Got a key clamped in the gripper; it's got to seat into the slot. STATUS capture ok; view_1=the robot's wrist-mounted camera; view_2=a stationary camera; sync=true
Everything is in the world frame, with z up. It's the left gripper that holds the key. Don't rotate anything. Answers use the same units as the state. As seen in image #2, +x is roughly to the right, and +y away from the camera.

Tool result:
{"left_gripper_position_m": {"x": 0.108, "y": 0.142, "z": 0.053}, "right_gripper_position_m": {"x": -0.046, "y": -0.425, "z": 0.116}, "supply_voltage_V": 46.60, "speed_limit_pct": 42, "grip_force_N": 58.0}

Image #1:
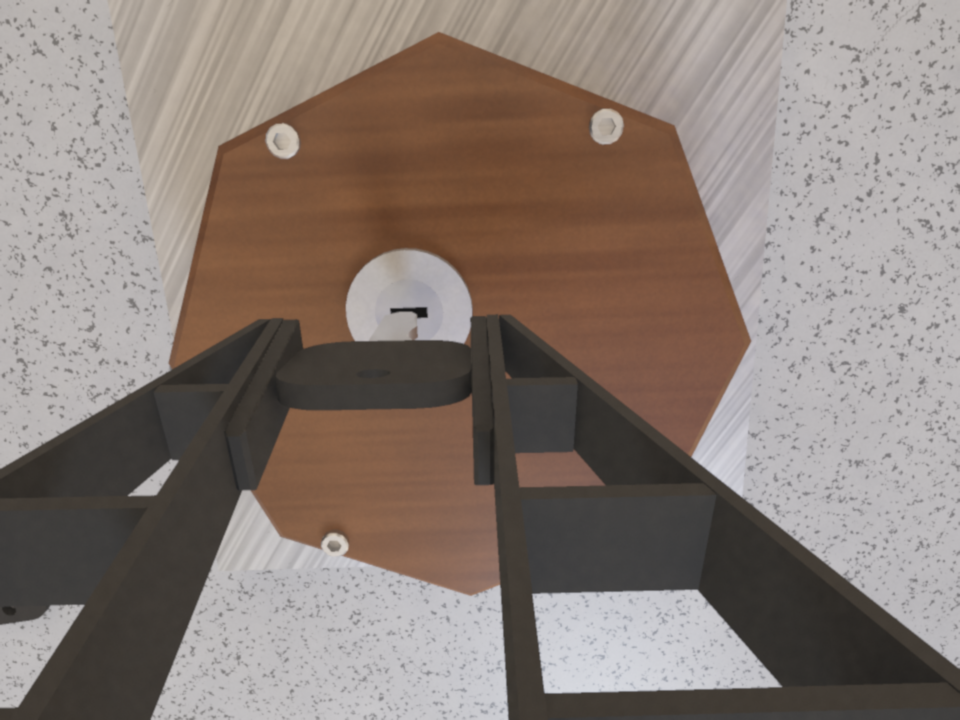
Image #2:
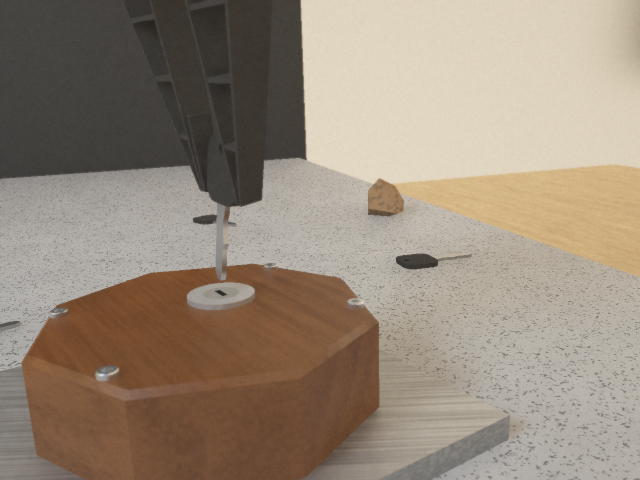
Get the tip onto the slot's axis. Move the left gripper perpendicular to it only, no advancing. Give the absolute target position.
{"x": 0.107, "y": 0.142, "z": 0.053}
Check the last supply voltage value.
46.60 V
